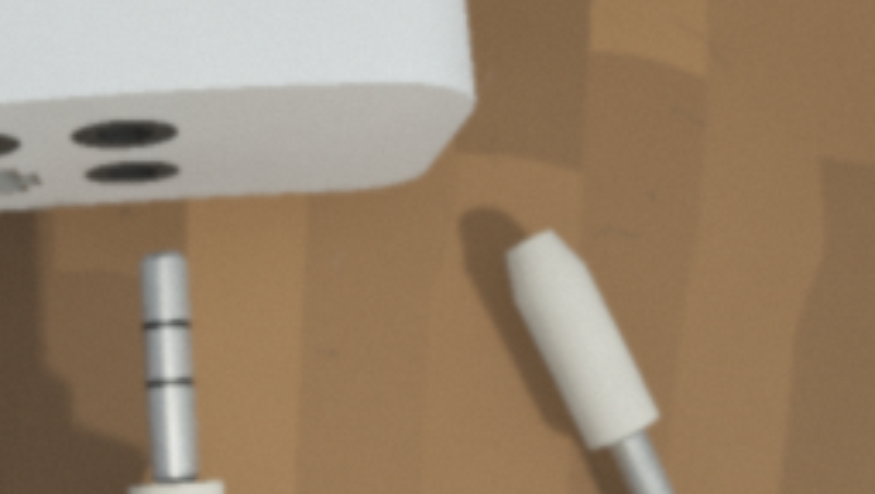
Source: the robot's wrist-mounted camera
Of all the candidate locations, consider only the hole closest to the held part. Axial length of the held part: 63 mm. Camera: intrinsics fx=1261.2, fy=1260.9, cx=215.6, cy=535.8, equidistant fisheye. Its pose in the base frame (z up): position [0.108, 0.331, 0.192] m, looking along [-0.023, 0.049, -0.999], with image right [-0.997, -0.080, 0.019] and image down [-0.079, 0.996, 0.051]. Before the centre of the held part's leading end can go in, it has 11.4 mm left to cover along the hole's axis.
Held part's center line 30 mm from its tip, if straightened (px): (175, 484)

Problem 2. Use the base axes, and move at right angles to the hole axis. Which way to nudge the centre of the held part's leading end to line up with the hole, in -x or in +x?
+x
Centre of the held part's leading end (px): (162, 255)
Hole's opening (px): (132, 172)

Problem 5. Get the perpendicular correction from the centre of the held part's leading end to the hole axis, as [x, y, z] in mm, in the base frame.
[3.4, 0.5, 0.0]
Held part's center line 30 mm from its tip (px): (175, 484)
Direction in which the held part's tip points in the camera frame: [-0.06, -1.00, -0.05]

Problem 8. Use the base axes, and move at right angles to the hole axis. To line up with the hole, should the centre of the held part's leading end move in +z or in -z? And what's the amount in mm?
0.0 mm

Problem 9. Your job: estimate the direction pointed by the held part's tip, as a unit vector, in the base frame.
[0.14, -0.99, 0.00]
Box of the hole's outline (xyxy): [106, 166, 157, 178]
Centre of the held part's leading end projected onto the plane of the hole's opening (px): (157, 171)
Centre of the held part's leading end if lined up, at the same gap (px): (136, 256)
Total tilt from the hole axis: 0 deg
